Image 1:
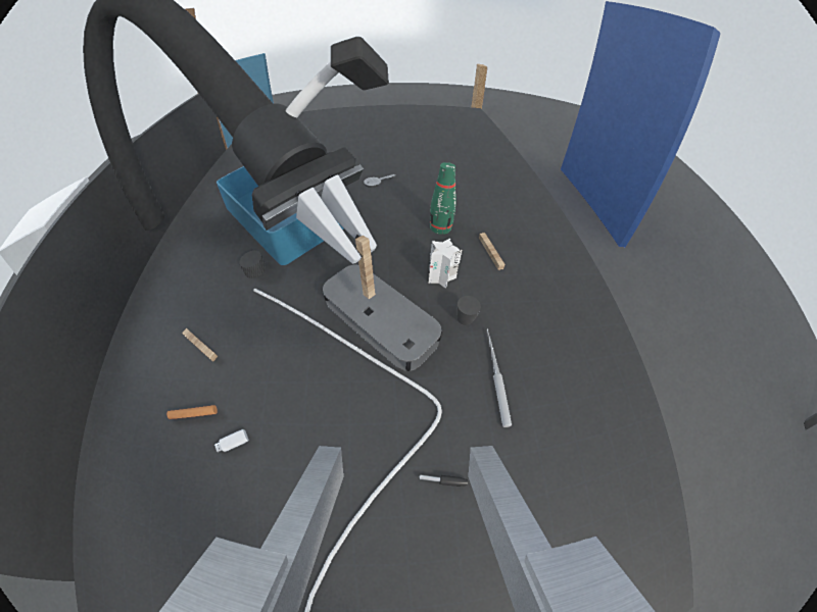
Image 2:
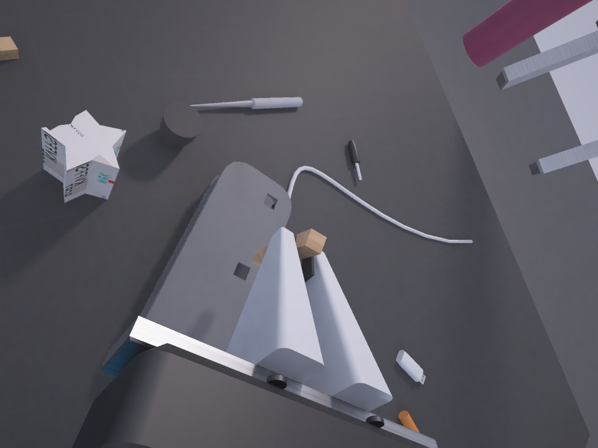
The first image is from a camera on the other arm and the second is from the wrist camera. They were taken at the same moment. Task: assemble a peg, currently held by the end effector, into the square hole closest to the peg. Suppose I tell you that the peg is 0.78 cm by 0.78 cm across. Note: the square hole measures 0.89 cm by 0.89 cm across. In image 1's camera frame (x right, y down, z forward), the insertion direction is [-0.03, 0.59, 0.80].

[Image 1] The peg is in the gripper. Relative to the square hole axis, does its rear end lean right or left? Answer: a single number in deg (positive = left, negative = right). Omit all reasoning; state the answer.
0
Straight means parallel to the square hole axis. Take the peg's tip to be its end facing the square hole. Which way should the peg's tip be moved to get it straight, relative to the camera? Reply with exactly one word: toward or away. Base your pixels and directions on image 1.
away
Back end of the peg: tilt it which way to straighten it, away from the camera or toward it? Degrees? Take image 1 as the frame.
Toward the camera, 8°
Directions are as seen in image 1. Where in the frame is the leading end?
[369, 294]
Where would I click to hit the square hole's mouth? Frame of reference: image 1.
[368, 311]
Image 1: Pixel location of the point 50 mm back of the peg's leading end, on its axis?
[363, 250]
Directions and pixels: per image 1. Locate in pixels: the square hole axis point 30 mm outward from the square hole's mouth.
[365, 292]
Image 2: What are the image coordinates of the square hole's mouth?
[242, 271]
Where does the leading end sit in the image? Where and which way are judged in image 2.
[259, 259]
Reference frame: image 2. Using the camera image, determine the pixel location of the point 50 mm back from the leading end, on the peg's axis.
[302, 245]
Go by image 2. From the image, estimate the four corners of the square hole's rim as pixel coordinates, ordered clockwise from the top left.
[238, 261], [250, 267], [245, 280], [233, 274]
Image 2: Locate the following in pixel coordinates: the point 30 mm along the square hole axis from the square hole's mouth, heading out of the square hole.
[265, 262]
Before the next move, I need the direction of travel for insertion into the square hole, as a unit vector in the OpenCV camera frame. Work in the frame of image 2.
[-0.56, 0.26, 0.79]
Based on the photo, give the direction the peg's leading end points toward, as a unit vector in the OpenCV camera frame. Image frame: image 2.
[-0.47, 0.21, 0.86]
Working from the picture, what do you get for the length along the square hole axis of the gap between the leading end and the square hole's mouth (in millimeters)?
25.7 mm
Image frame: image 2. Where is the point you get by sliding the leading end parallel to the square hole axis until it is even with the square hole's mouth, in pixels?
[240, 266]
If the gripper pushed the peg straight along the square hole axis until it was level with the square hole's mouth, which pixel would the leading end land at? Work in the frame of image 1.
[371, 311]
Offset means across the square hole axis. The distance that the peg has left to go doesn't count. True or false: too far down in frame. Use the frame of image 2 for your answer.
False
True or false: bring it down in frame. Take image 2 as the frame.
True
